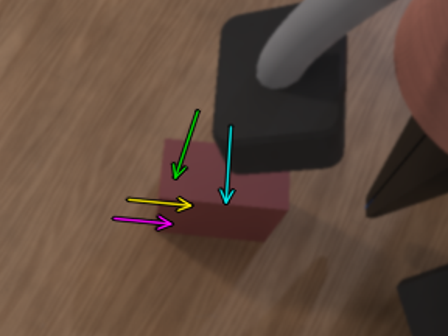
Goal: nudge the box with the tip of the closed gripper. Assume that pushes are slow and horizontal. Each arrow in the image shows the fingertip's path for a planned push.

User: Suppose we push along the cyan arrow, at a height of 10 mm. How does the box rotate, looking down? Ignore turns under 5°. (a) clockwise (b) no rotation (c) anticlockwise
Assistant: a
